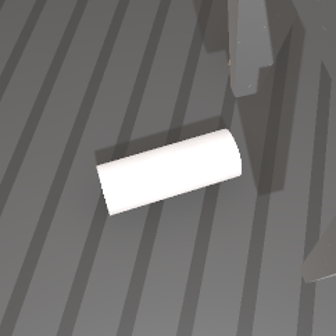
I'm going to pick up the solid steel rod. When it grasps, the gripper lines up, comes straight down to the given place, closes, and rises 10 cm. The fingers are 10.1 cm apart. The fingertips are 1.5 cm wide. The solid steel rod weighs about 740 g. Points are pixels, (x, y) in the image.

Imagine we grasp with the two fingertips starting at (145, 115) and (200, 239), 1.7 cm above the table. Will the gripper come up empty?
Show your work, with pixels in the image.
Way in: clear.
The fingers overlap it by 1.8 cm from their tips.
Width at the pads: 3.5 cm
Once gripped, the pads press on it about 5° from head-on.
Weight: about 740 g
Center of mass: (168, 171), 0.1 cm horizontally from the middle of where it's gripped
The pads can hold that.
Answer: No.
